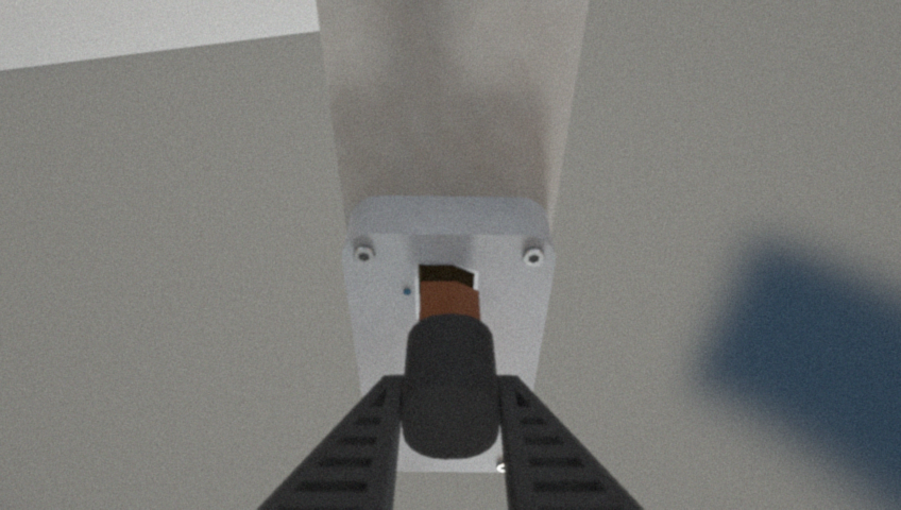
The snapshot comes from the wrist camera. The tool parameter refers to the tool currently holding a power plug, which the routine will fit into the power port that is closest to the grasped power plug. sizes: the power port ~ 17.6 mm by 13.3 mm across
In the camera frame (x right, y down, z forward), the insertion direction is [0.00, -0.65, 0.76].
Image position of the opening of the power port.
(446, 291)
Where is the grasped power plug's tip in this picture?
(450, 310)
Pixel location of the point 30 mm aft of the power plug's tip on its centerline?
(450, 412)
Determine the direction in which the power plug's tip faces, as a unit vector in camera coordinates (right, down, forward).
[0.00, -0.56, 0.83]
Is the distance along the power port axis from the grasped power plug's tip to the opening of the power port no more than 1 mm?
No
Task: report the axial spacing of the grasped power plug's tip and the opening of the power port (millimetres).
6.3 mm
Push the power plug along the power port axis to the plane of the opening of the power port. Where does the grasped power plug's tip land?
(450, 291)
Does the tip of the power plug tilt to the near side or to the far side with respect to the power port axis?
Far side
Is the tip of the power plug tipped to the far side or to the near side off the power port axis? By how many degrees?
Far side, 6.1 deg
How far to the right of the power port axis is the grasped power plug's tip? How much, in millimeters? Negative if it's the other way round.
0.9
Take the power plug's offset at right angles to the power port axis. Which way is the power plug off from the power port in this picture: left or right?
right
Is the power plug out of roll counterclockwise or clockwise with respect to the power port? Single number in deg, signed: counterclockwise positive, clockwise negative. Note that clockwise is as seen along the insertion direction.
0.7
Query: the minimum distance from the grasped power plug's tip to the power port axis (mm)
0.9 mm
